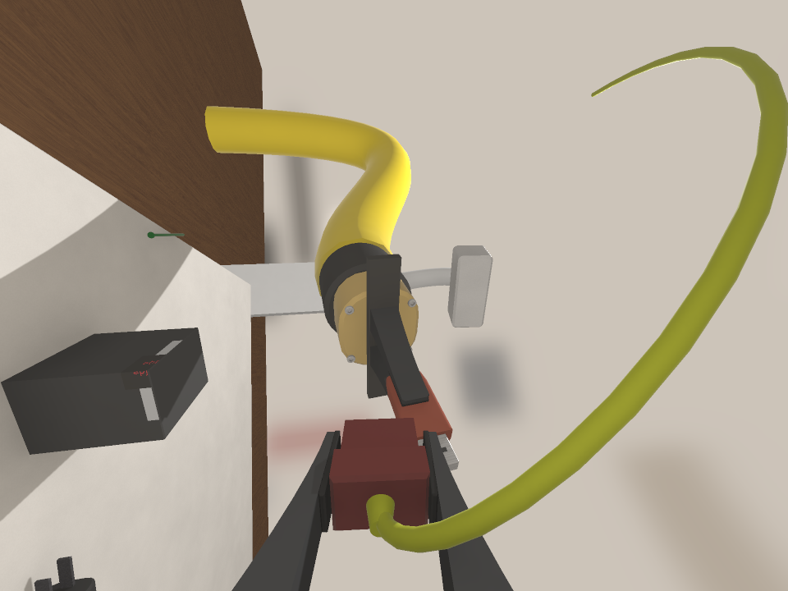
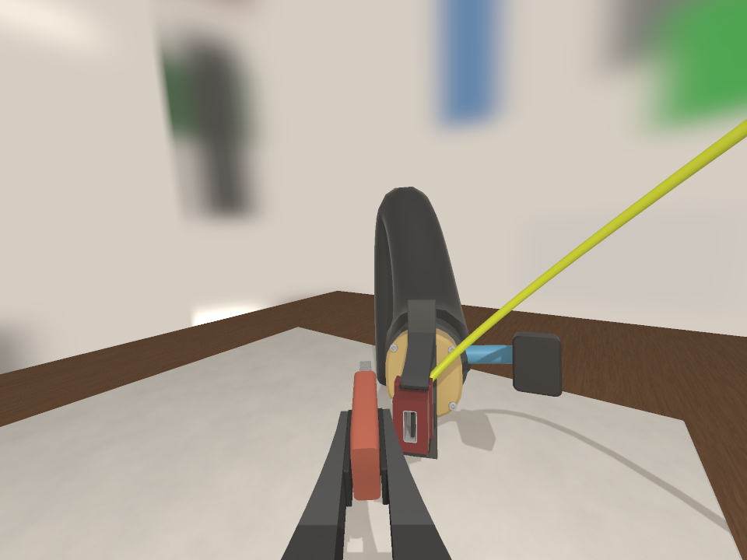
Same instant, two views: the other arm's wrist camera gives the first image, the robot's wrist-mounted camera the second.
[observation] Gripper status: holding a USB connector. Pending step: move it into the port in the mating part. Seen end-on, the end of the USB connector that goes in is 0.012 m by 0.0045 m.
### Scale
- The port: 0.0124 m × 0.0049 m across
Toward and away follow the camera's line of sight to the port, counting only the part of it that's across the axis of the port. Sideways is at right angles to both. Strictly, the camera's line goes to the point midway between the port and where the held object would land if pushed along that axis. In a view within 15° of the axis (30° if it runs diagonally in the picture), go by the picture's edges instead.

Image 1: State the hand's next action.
Swing the USB connector's tail end 11 deg to the right and 15 deg away from the viewer, pivoting on its tip. Move the USB connector 20 mm to the left and 20 mm toward the viewer. Then push it straight in.
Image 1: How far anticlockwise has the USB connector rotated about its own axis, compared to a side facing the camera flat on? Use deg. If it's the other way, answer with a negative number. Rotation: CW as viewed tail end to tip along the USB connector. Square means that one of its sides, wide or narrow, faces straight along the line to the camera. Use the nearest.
+20
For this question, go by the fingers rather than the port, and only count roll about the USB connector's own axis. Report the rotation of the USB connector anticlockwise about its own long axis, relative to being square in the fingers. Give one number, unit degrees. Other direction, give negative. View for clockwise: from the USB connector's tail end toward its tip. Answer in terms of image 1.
0
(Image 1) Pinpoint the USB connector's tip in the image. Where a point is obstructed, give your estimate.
(443, 469)
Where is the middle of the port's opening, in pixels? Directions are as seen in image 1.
(379, 437)
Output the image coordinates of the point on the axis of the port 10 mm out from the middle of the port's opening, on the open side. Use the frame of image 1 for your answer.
(379, 417)
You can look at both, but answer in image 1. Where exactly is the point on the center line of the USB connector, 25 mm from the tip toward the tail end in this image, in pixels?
(418, 413)
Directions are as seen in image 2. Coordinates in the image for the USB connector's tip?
(366, 373)
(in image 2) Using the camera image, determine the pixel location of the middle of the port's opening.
(410, 426)
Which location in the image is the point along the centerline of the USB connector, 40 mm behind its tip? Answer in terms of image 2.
(366, 455)
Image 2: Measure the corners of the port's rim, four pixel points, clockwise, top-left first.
(403, 411), (415, 412), (416, 442), (404, 440)
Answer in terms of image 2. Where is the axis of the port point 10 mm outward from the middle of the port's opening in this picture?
(407, 440)
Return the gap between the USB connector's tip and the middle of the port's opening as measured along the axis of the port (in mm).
3 mm
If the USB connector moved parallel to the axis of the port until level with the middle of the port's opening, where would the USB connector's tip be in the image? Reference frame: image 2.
(368, 370)
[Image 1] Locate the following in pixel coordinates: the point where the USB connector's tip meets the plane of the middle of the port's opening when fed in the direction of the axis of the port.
(445, 477)
